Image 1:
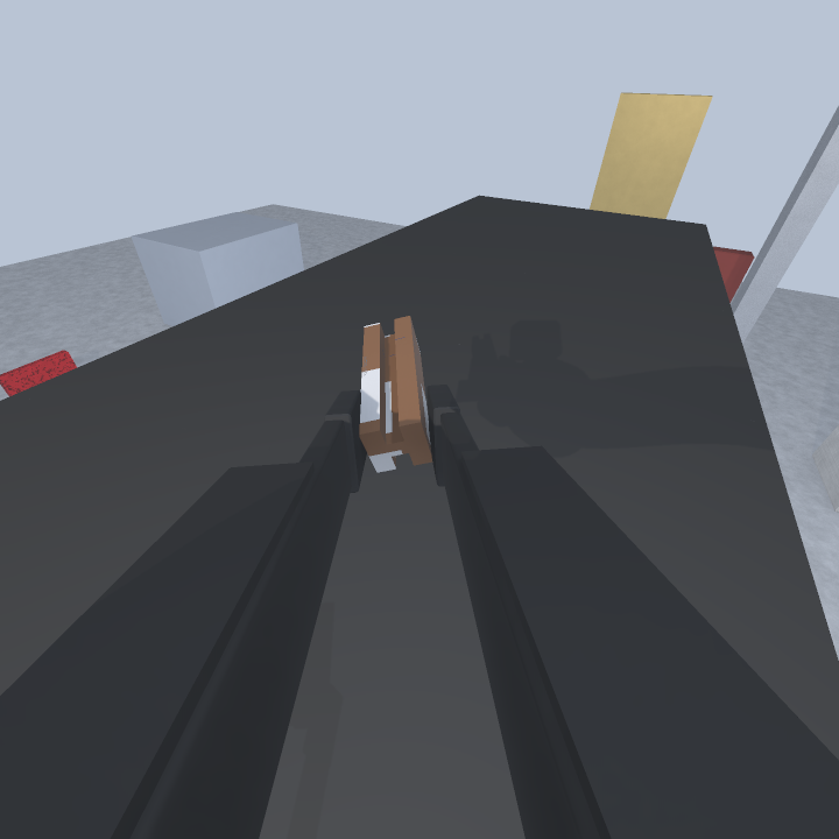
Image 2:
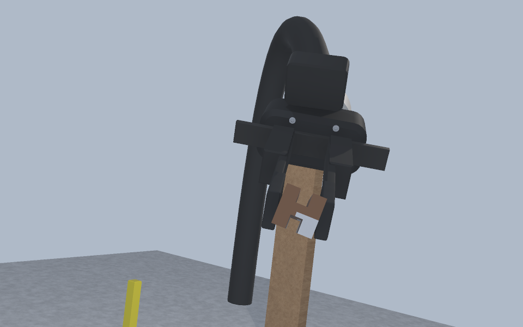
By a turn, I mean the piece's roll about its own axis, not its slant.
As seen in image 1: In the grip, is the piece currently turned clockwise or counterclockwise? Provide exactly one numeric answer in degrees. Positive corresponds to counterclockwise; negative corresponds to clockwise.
11

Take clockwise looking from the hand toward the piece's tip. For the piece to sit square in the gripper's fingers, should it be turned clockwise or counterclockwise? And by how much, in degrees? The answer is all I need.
Clockwise, 11 degrees

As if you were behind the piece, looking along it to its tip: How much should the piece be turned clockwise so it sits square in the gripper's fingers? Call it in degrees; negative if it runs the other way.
11

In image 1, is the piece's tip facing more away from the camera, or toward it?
Away

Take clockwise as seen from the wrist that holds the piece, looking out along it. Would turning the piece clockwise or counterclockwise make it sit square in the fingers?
Clockwise
